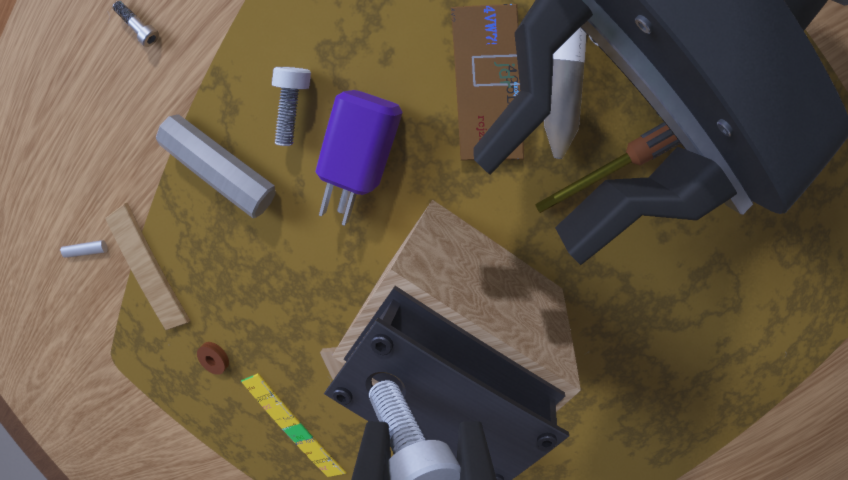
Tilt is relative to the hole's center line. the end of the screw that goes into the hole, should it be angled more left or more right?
right

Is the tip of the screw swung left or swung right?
It's swung left.

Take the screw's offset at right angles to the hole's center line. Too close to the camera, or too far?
Too close.

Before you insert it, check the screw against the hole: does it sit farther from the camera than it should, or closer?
Closer

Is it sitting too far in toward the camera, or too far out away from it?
Too far in toward the camera
